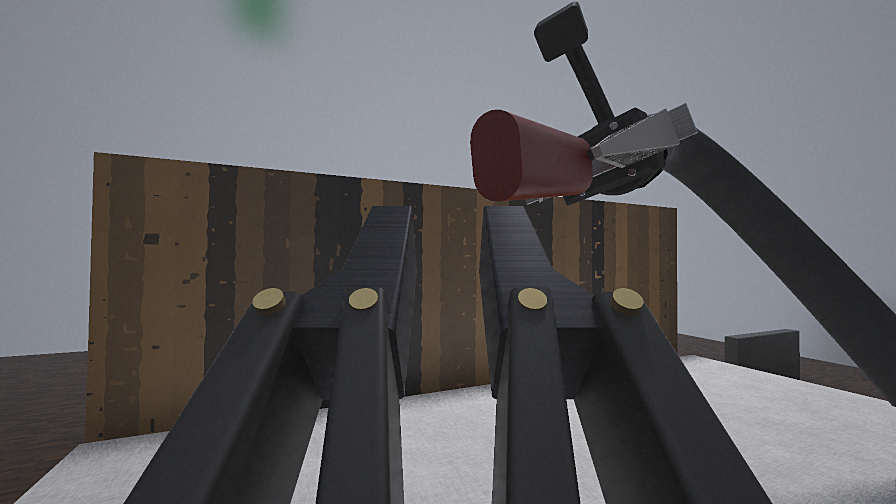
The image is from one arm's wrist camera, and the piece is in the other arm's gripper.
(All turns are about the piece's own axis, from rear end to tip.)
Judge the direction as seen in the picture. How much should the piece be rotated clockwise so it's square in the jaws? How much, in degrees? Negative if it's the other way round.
-16.4
